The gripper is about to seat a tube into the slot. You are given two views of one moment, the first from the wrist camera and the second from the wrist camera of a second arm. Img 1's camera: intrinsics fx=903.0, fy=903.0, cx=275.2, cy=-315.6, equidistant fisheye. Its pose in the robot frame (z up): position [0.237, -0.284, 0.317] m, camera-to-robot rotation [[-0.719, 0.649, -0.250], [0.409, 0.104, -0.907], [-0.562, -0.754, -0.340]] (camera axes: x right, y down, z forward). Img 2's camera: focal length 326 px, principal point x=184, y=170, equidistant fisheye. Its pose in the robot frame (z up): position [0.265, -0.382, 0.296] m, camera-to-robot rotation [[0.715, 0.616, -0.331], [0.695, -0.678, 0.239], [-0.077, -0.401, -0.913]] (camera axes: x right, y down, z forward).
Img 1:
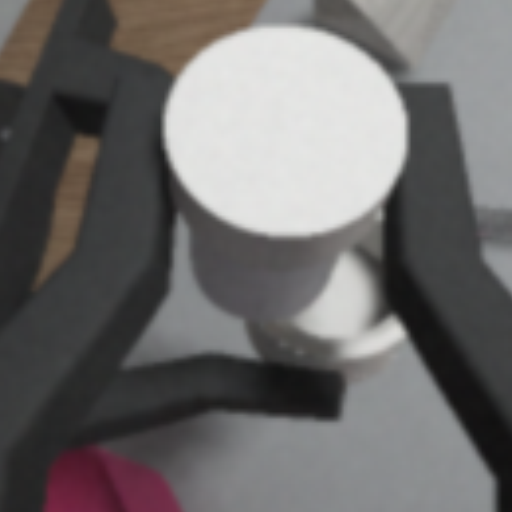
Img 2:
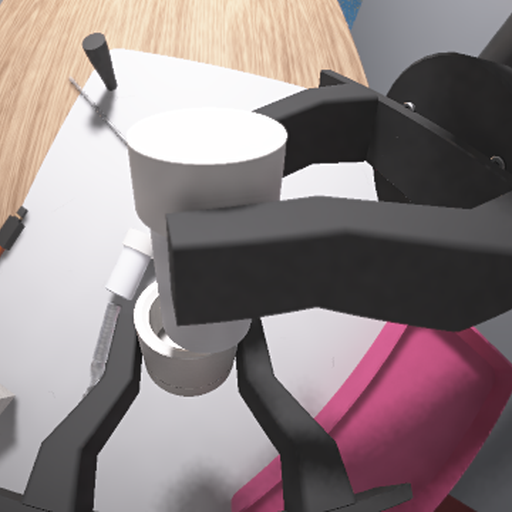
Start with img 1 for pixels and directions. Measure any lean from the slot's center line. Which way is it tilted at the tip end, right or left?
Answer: left
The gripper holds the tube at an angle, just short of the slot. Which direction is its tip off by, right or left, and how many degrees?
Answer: Left, 3 degrees
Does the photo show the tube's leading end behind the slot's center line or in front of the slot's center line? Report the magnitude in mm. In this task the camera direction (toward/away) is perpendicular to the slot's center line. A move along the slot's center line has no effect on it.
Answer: 3.7 mm in front
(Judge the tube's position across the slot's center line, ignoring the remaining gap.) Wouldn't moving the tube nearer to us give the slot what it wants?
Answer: No
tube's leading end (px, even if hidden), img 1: x=261, y=258
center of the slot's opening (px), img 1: x=337, y=267
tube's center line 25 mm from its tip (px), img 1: x=272, y=204
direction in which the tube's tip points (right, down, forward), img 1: [-0.07, 0.81, 0.58]
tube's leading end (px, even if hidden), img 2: x=206, y=319
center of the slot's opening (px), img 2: x=188, y=311
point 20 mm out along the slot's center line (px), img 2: x=187, y=268
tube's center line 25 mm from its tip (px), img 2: x=207, y=245
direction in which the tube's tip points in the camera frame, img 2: [0.04, 0.89, 0.45]
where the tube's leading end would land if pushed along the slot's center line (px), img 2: x=205, y=344
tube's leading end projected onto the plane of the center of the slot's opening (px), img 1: x=262, y=280
